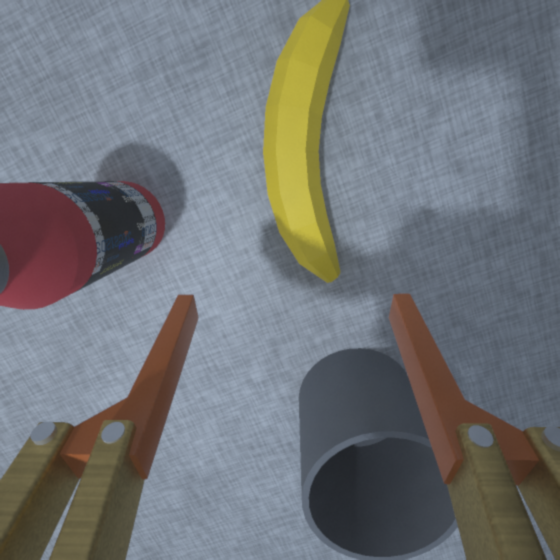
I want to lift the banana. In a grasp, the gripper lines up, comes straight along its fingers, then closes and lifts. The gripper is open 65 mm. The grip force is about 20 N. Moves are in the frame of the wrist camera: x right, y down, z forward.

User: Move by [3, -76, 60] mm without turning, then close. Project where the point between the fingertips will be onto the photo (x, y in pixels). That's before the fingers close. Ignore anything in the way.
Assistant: [294, 146]

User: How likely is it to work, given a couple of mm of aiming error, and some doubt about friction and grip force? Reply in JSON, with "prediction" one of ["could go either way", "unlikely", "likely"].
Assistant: {"prediction": "unlikely"}

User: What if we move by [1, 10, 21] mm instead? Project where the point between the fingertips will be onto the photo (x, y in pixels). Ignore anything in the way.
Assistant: [292, 327]

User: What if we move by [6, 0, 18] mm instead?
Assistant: [306, 303]
